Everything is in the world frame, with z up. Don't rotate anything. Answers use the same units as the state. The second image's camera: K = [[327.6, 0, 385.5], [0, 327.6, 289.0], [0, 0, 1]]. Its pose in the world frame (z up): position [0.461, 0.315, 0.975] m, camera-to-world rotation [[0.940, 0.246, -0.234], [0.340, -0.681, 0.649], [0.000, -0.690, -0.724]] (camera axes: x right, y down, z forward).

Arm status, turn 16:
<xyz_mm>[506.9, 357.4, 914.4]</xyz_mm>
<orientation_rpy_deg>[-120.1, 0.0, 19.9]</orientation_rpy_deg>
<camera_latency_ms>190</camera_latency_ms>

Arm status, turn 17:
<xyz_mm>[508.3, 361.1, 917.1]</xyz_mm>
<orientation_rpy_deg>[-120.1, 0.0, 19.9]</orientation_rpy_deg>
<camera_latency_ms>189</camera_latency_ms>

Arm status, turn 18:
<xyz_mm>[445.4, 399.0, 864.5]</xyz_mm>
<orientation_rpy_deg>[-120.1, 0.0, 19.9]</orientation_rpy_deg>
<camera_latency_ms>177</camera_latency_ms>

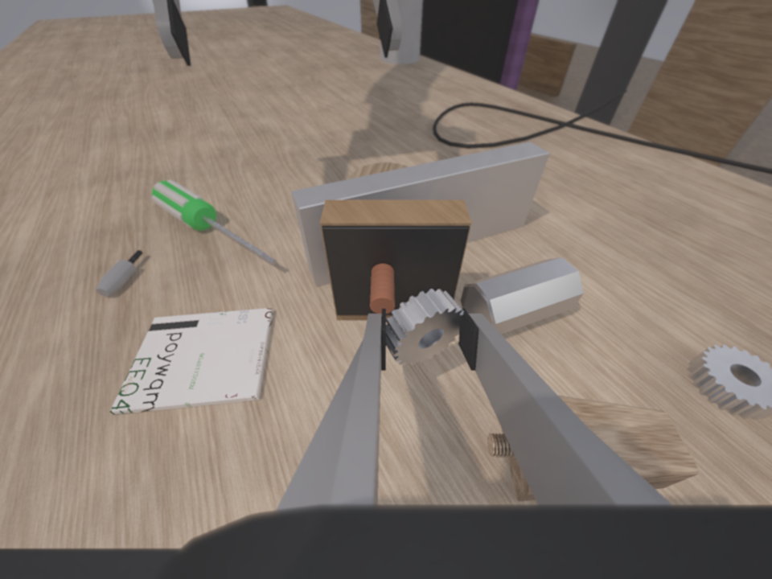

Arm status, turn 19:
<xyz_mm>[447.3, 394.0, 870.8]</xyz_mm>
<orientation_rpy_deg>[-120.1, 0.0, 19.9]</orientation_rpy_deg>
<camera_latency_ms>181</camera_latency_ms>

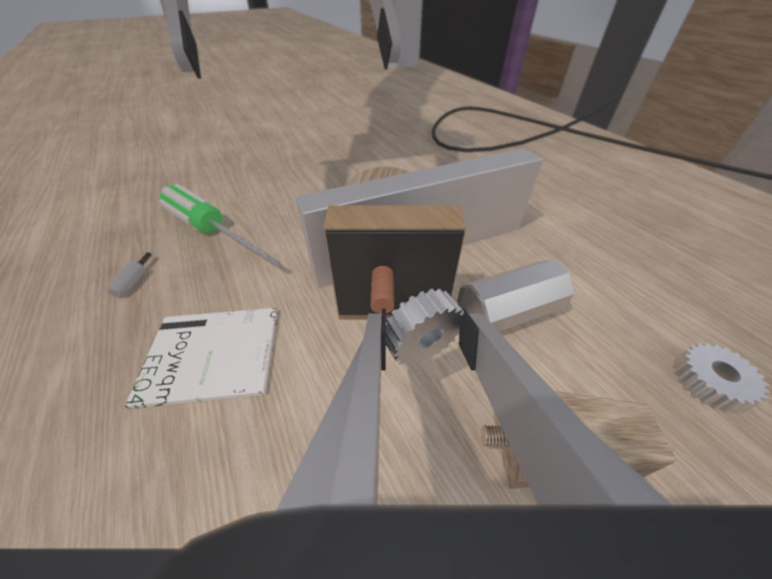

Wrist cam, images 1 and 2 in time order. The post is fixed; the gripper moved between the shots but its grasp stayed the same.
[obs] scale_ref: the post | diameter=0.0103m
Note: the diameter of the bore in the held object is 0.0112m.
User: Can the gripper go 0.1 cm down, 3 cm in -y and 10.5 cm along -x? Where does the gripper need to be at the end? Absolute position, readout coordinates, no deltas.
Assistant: [342.3, 364.0, 869.8]

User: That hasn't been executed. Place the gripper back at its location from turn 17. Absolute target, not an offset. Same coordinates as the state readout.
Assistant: [508.3, 361.1, 917.1]
